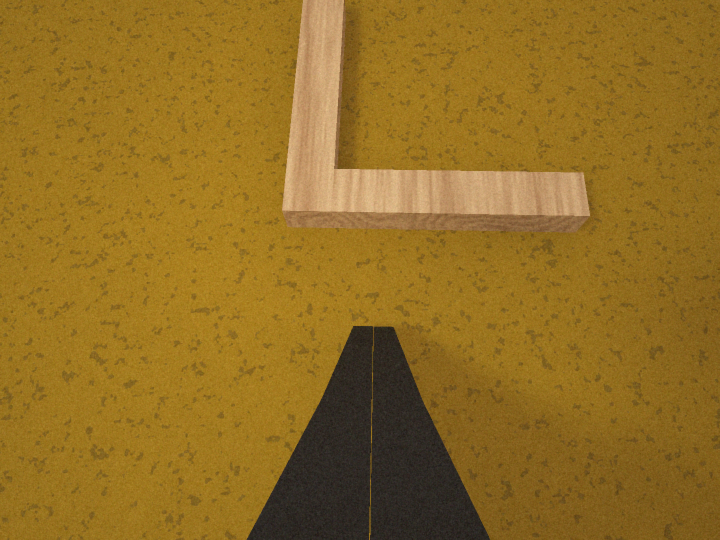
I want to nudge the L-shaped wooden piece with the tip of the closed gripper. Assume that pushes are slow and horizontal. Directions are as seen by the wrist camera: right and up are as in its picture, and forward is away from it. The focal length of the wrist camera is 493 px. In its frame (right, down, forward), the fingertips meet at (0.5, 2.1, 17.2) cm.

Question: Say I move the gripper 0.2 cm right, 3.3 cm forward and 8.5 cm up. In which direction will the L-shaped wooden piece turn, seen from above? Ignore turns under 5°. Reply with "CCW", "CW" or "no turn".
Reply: no turn

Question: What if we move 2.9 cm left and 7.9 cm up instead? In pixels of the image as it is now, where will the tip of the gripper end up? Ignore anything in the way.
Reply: (291, 106)

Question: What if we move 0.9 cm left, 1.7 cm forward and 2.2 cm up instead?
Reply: (347, 268)

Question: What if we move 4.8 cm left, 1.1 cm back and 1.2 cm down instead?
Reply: (226, 371)

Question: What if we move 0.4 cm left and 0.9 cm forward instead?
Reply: (361, 328)
